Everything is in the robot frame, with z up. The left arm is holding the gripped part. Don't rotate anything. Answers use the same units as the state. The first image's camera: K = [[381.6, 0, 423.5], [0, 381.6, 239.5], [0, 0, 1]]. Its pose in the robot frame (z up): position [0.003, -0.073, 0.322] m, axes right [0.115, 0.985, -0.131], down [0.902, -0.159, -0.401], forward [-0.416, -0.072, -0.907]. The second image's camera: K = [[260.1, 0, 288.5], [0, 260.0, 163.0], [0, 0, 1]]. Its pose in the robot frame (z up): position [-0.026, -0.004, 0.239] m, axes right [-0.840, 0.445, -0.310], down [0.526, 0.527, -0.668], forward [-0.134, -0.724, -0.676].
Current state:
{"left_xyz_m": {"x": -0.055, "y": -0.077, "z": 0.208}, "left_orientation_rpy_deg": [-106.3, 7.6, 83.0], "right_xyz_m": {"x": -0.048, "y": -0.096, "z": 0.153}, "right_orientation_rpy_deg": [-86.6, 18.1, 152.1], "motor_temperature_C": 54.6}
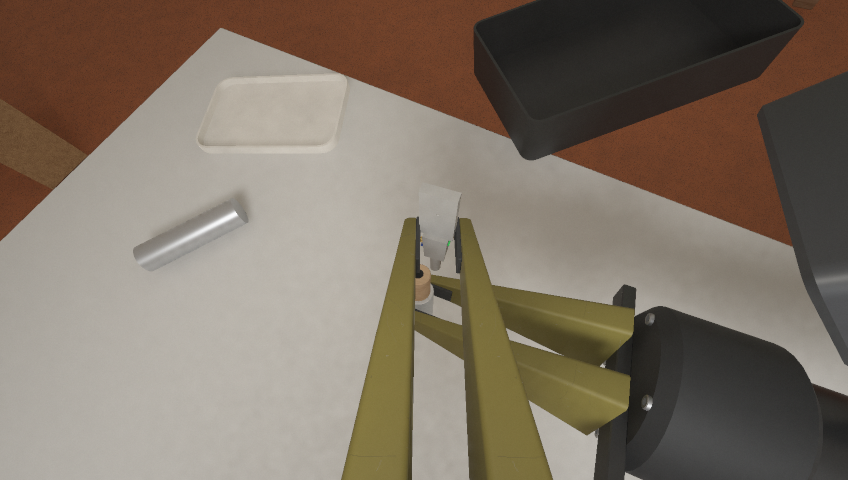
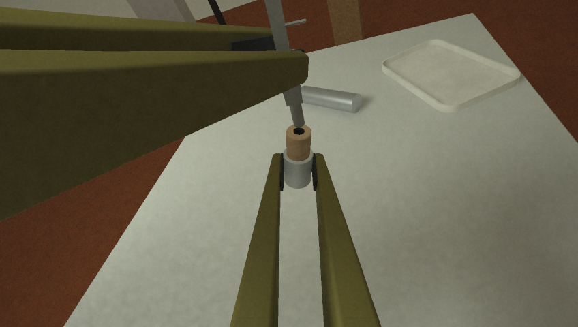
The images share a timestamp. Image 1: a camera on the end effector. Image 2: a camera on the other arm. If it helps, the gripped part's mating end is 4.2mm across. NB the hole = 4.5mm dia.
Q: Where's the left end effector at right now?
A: {"x": -0.055, "y": -0.077, "z": 0.208}
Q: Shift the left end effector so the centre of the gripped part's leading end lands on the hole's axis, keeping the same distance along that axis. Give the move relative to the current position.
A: {"x": -0.004, "y": -0.006, "z": 0.000}
